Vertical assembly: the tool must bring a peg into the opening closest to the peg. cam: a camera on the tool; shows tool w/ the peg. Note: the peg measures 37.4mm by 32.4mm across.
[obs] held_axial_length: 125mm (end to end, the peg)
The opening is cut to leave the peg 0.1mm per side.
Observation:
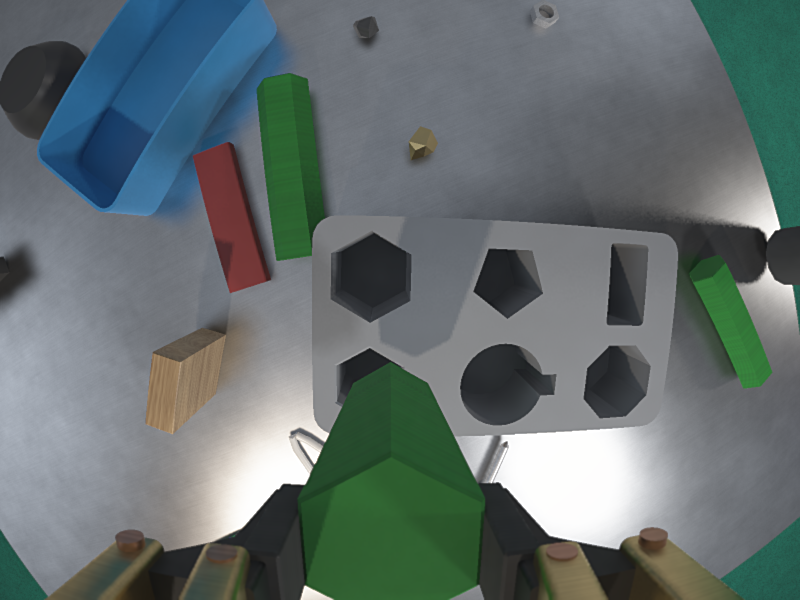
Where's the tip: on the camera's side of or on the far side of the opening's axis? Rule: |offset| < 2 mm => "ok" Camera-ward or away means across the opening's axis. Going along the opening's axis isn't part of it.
ok
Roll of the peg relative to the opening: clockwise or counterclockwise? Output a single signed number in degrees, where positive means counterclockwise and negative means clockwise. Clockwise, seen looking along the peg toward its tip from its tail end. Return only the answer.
+1
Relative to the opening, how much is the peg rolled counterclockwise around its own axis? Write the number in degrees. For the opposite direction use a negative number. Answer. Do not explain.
+1
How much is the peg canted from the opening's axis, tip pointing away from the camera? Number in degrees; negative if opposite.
+8
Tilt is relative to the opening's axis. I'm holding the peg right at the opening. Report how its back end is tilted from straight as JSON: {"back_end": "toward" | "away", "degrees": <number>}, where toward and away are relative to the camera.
{"back_end": "toward", "degrees": 8}
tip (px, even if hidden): (390, 403)
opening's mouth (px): (369, 385)
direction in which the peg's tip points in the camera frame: [-0.02, 0.01, 1.00]
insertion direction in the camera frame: [-0.03, -0.12, 0.99]
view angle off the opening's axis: 18 deg
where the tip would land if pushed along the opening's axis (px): (390, 384)
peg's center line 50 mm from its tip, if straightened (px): (392, 454)
